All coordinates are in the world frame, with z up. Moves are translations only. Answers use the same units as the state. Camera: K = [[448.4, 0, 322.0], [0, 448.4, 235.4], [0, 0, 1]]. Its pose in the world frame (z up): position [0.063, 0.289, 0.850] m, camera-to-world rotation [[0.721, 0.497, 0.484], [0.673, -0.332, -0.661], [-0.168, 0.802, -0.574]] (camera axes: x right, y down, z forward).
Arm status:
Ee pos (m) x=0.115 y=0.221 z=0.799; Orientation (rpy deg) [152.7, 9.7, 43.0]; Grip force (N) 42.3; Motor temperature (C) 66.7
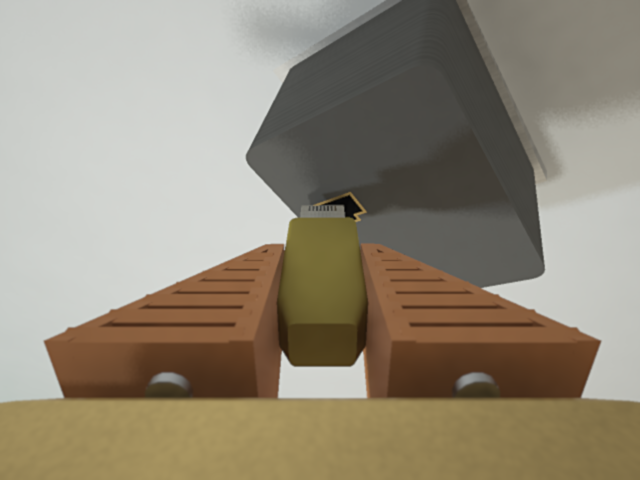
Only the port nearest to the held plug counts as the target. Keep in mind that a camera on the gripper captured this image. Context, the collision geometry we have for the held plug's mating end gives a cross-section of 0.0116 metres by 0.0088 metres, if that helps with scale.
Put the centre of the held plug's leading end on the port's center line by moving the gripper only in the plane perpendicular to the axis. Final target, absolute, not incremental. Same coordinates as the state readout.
x=0.118 y=0.223 z=0.799
